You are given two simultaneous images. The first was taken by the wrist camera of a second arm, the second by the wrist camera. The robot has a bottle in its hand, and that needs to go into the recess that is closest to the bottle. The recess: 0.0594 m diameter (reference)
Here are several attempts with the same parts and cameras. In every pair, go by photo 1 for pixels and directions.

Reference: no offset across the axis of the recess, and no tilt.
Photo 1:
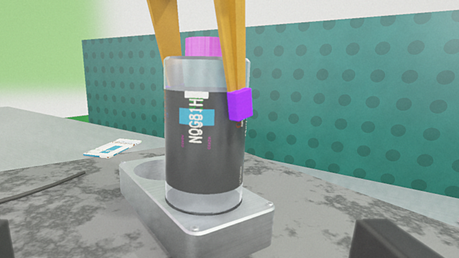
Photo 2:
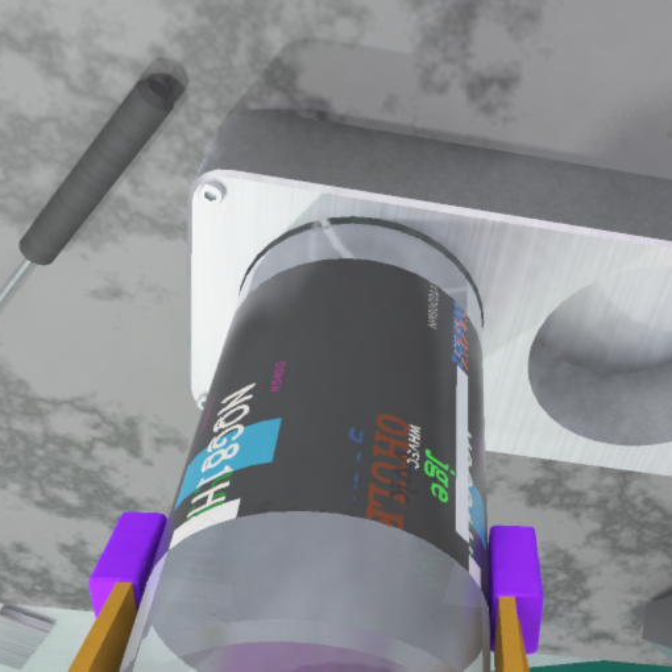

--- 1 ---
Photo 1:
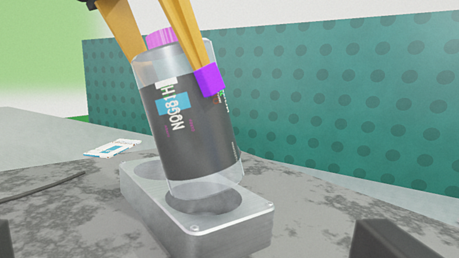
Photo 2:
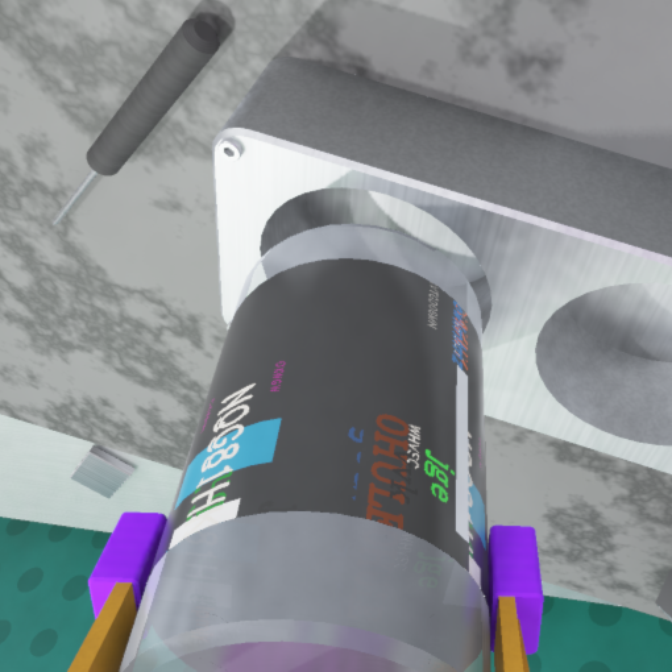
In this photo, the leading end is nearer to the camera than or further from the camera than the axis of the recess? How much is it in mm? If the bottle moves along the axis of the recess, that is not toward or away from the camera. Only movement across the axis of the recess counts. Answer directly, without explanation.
further, 2.2 mm
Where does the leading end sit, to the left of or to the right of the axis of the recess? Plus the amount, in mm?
right, 3.0 mm
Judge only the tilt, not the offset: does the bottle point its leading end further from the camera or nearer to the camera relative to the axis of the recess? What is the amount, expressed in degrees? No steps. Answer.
nearer, 4 degrees
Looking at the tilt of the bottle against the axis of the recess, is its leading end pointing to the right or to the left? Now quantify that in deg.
right, 16 degrees
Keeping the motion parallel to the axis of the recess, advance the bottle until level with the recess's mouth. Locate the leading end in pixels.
(207, 195)
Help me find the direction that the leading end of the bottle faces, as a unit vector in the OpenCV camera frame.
[0.26, 0.95, 0.18]
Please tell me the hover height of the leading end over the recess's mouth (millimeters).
9.5 mm

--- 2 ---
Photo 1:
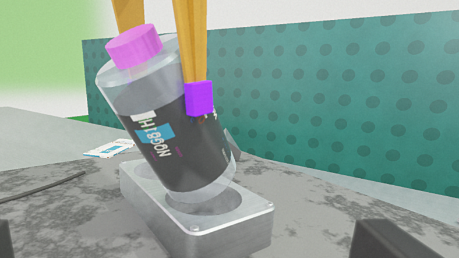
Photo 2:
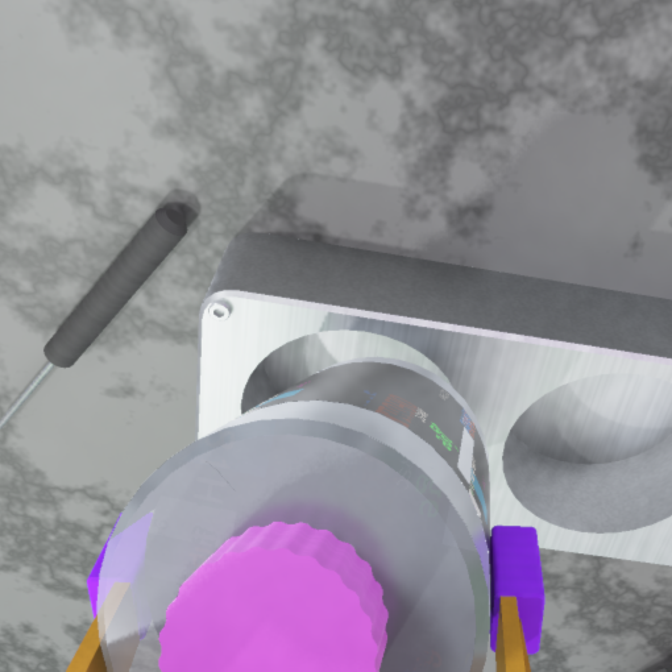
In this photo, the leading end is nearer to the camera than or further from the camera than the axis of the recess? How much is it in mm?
further, 8.2 mm
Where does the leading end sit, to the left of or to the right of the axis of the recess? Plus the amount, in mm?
left, 2.5 mm
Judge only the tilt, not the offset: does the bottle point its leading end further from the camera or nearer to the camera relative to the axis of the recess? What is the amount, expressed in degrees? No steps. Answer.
further, 24 degrees
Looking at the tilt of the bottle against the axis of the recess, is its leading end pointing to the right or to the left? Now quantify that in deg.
right, 21 degrees
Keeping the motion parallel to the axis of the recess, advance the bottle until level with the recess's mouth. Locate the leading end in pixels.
(200, 191)
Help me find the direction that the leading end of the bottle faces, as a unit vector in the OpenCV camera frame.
[0.34, 0.73, 0.59]
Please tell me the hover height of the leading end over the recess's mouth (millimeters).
14.3 mm

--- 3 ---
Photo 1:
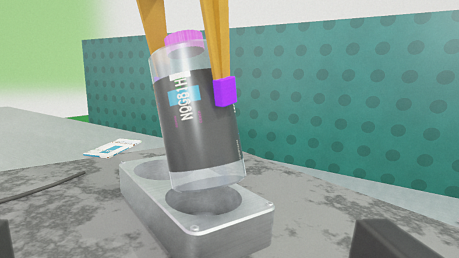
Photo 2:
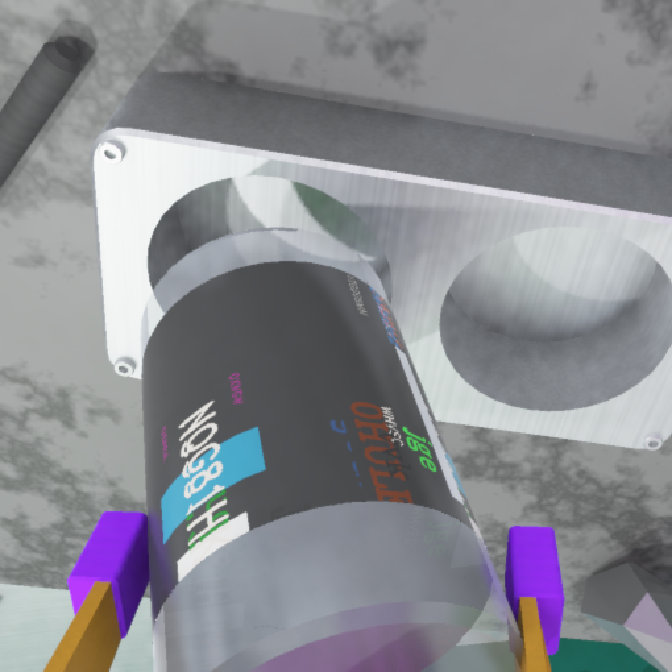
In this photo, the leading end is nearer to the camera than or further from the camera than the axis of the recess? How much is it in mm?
further, 4.4 mm
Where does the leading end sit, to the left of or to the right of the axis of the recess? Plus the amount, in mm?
right, 4.3 mm
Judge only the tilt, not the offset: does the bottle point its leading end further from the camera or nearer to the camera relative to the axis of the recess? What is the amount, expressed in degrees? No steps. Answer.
nearer, 13 degrees
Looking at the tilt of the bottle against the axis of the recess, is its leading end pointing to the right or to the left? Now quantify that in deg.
right, 12 degrees
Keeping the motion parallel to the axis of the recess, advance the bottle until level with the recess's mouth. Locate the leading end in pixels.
(209, 194)
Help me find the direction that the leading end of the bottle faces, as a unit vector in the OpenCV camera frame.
[0.18, 0.98, 0.04]
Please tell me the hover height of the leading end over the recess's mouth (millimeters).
9.4 mm

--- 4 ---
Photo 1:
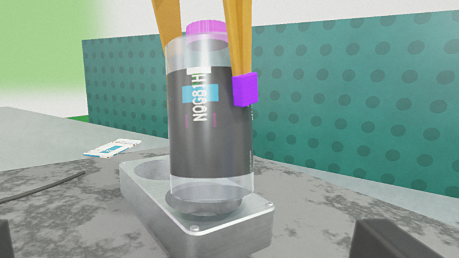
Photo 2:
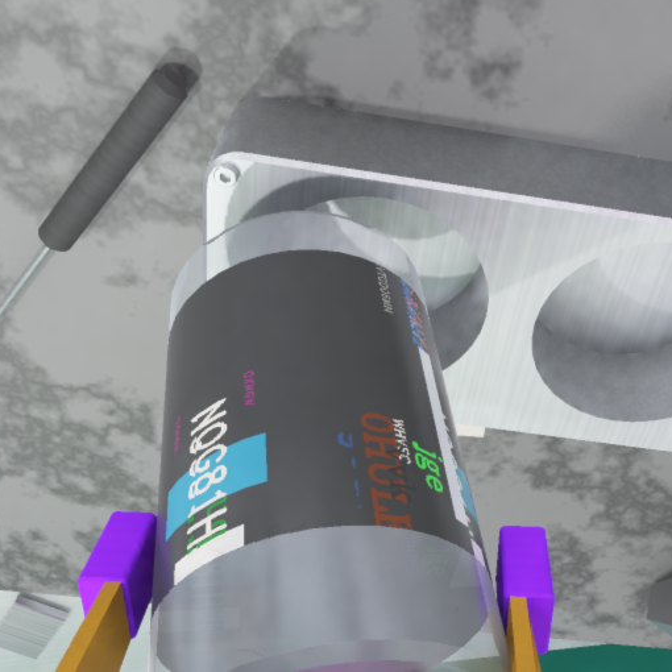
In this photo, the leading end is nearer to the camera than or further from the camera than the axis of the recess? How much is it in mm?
nearer, 15.6 mm
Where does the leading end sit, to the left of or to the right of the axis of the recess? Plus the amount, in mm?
right, 6.3 mm
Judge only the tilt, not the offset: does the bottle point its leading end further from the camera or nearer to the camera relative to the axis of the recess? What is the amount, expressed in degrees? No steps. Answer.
nearer, 12 degrees
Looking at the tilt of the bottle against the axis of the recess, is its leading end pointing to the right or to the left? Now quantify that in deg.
right, 3 degrees
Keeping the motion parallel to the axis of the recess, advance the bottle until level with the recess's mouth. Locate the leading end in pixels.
(211, 206)
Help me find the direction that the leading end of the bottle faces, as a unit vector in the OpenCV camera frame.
[0.03, 1.00, 0.06]
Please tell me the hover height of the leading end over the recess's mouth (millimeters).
10.8 mm

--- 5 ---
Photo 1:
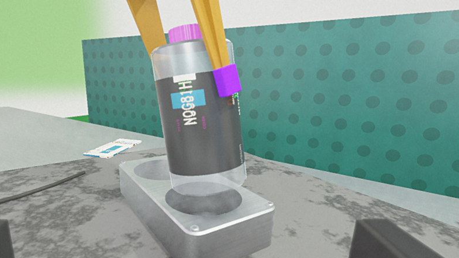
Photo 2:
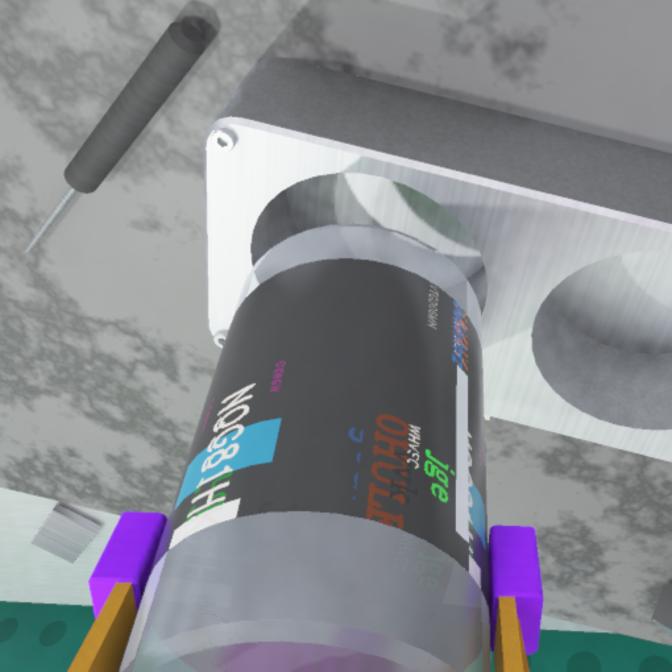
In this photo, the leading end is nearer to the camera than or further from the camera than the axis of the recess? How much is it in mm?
further, 4.6 mm
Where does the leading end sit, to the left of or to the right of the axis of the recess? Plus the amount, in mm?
right, 4.2 mm
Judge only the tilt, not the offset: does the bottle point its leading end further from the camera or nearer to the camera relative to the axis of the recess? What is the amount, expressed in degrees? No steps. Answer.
nearer, 4 degrees
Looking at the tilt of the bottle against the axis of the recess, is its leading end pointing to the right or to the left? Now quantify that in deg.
right, 9 degrees
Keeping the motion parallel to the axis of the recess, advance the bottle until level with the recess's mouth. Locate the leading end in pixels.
(208, 194)
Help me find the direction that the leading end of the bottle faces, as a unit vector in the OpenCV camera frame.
[0.13, 0.97, 0.19]
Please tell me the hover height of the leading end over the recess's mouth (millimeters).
9.6 mm
